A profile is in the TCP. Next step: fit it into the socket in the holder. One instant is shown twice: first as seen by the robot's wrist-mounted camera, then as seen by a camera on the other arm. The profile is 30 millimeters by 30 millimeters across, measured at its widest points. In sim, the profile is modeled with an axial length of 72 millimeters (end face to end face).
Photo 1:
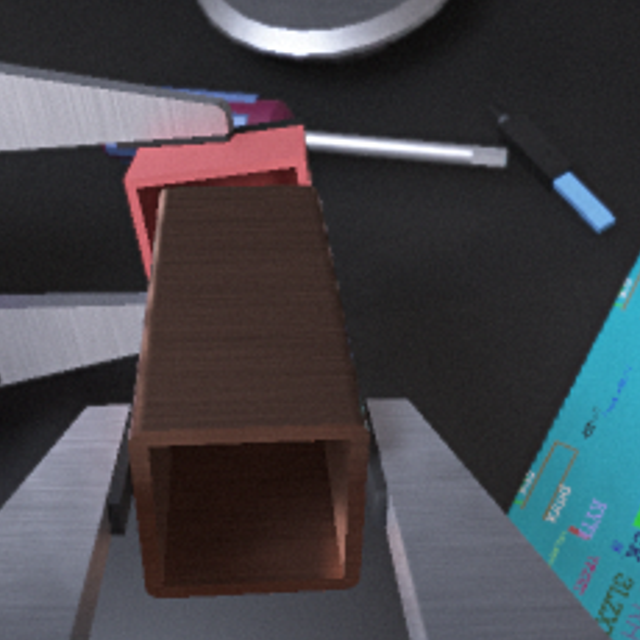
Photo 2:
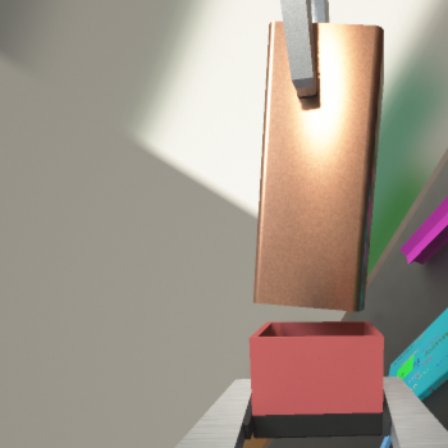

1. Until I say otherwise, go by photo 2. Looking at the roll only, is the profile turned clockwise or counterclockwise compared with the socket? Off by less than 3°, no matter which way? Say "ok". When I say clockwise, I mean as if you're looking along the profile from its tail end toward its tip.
Clockwise
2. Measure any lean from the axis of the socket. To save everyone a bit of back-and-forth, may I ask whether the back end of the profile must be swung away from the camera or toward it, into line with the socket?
Toward
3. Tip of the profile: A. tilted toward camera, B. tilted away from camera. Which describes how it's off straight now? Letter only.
A
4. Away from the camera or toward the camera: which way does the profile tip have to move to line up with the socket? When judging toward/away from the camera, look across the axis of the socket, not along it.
Toward
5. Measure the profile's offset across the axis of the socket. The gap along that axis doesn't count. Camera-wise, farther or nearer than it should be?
Farther
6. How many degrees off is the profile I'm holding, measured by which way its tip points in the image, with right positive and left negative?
-5.1°
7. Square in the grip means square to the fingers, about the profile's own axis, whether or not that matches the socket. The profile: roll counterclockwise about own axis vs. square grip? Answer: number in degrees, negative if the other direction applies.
-0.1
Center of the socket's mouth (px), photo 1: (229, 251)
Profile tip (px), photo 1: (241, 257)
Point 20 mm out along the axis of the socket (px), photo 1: (223, 295)
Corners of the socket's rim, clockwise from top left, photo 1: (135, 188), (296, 166), (317, 310), (169, 329)
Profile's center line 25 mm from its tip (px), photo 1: (244, 325)
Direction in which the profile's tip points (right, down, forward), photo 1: [-0.08, -0.56, 0.82]
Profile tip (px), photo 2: (313, 306)
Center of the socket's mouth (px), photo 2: (317, 328)
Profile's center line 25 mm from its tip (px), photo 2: (319, 223)
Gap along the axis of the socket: 6.5 mm
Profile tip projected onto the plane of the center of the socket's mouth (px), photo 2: (314, 327)
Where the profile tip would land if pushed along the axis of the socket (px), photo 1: (243, 244)
